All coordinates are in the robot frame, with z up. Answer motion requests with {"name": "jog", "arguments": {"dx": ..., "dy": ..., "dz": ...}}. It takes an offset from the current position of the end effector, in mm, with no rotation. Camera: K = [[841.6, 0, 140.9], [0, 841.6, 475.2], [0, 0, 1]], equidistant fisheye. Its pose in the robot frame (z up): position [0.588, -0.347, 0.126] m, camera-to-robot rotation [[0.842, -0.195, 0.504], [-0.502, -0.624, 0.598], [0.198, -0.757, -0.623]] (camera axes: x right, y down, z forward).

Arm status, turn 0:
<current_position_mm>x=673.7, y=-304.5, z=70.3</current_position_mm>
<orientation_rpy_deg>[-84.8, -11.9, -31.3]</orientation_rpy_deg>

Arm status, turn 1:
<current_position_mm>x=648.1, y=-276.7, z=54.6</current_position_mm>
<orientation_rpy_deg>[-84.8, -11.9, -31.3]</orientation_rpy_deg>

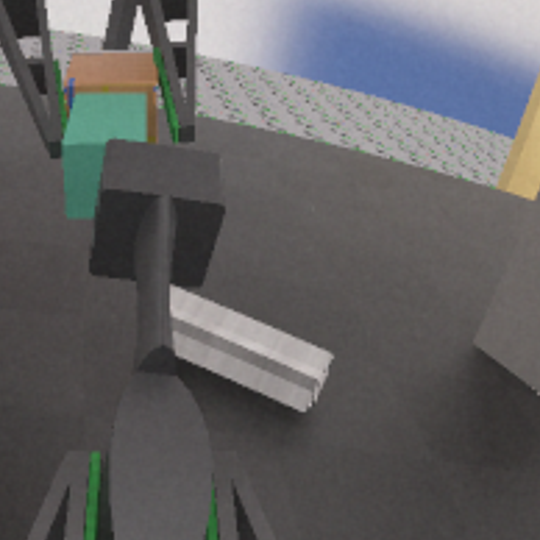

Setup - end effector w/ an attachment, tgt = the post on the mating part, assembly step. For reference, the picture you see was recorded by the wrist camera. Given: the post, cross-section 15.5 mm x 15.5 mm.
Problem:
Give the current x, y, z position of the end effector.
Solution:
x=648.1, y=-276.7, z=54.6

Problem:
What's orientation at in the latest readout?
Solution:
[-84.8, -11.9, -31.3]

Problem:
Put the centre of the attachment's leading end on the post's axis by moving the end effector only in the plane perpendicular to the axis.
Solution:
{"name": "jog", "arguments": {"dx": -7.8, "dy": 4.8, "dz": -2.4}}

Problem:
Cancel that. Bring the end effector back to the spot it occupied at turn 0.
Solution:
{"name": "jog", "arguments": {"dx": 25.6, "dy": -27.8, "dz": 15.7}}
